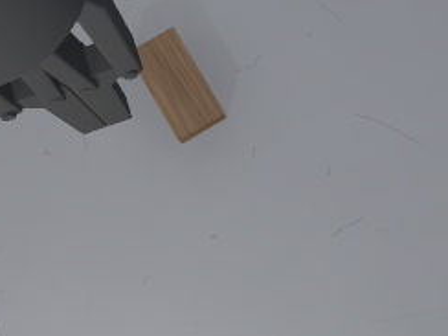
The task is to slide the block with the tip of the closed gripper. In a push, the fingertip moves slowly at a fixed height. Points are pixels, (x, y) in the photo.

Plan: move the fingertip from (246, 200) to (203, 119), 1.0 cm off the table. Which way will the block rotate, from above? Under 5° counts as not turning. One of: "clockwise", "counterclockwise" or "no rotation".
no rotation
